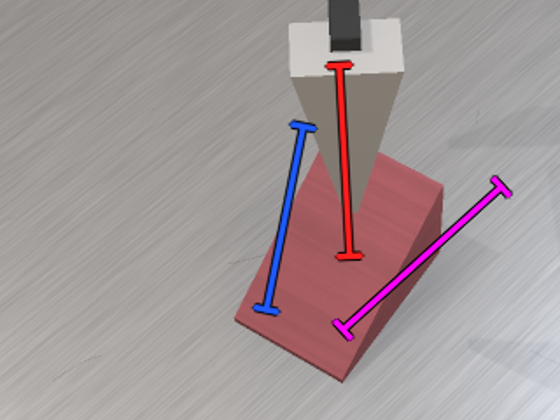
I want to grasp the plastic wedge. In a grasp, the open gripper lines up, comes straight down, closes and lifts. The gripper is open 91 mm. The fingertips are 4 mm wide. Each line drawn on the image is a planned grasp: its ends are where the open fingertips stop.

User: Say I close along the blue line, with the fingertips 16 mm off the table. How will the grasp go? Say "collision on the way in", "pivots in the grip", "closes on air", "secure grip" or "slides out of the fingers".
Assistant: slides out of the fingers
